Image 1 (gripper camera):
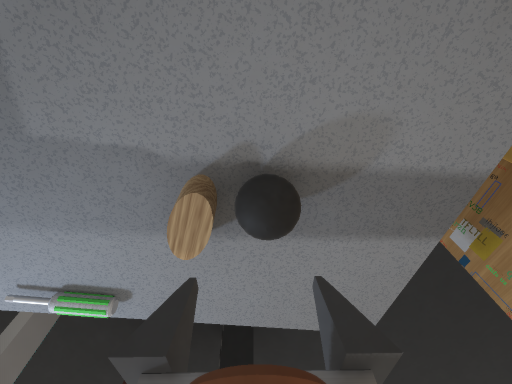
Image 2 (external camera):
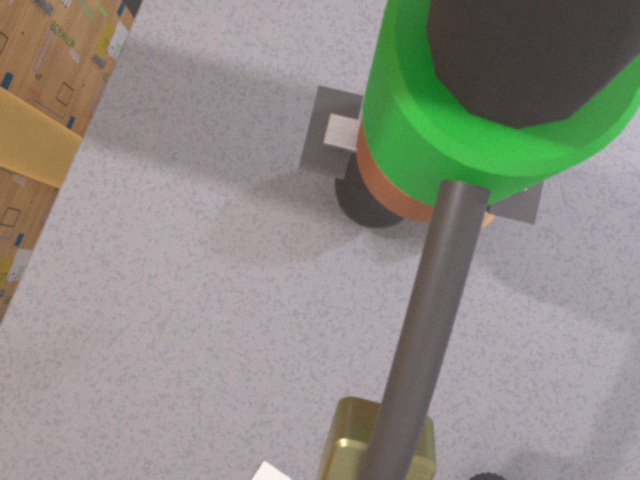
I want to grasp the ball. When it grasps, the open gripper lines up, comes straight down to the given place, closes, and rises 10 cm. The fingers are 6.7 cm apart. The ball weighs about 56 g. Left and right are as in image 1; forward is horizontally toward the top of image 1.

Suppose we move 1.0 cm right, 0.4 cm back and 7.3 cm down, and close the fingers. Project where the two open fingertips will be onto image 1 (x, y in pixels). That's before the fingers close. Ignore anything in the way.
(226, 211) and (305, 210)

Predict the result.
It's held firmly, and lifts cleanly.

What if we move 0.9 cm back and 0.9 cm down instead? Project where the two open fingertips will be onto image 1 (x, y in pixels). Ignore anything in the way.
(201, 280) and (308, 278)

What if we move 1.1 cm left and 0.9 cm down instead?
(182, 269) and (292, 268)

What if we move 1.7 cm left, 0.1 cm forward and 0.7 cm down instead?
(170, 271) and (282, 270)

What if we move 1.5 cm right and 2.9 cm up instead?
(218, 334) and (358, 332)

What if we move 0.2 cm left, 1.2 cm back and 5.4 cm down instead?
(209, 233) and (294, 232)

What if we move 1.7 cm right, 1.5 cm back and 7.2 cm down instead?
(235, 222) and (313, 221)

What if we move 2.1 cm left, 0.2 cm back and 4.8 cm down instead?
(181, 229) and (271, 228)

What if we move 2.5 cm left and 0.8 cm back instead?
(157, 291) and (269, 290)
